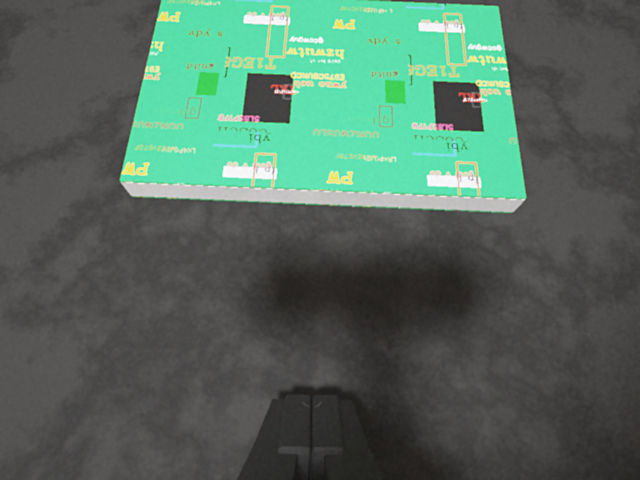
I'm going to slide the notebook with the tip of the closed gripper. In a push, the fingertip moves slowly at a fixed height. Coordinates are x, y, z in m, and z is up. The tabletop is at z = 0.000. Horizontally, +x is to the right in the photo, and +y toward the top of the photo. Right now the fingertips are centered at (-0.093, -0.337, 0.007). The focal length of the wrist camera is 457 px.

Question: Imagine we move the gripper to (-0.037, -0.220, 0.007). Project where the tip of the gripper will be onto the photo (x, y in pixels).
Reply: (465, 84)

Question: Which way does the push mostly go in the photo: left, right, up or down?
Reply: up

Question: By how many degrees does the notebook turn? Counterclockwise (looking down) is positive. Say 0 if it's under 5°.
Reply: 36
